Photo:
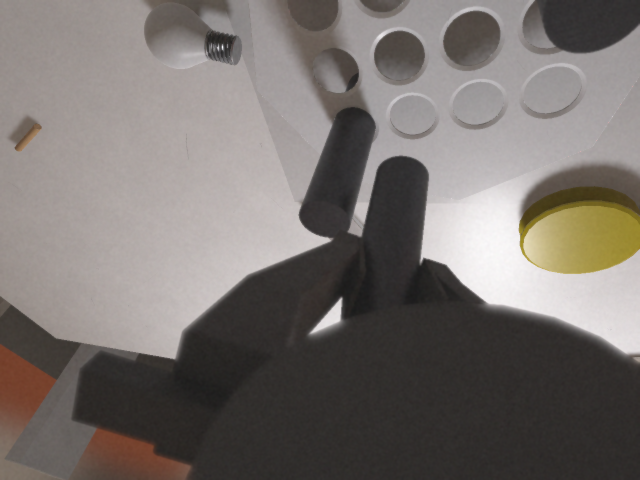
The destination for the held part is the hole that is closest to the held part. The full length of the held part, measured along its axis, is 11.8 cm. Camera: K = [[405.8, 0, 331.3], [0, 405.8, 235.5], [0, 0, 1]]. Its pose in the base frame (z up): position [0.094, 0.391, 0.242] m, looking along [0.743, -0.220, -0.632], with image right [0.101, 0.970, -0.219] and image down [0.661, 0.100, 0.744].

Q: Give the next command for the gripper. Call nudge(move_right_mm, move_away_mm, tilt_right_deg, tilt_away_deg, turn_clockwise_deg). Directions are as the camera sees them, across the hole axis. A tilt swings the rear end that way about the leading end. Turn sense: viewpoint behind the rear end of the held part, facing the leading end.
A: nudge(0.0, -0.1, 0, 0, 0)
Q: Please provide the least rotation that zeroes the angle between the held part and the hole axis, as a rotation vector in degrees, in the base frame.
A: [0, 0, 0]
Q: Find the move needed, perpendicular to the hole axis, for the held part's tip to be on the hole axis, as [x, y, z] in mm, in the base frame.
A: [-0.1, 0.0, 0.0]
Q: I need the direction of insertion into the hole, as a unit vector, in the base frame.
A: [0.00, 0.00, -1.00]
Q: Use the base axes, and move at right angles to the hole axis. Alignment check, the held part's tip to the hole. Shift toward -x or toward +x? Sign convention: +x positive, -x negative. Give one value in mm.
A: -0.1
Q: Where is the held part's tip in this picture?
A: (402, 177)
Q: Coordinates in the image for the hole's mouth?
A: (412, 117)
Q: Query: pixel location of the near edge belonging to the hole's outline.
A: (415, 96)
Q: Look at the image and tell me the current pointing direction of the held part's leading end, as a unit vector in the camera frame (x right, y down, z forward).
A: [0.22, -0.74, 0.63]
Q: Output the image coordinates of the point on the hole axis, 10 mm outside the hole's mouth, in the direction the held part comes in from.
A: (410, 127)
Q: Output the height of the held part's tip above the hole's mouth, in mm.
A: 50.4
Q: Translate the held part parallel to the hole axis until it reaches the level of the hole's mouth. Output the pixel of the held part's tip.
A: (412, 117)
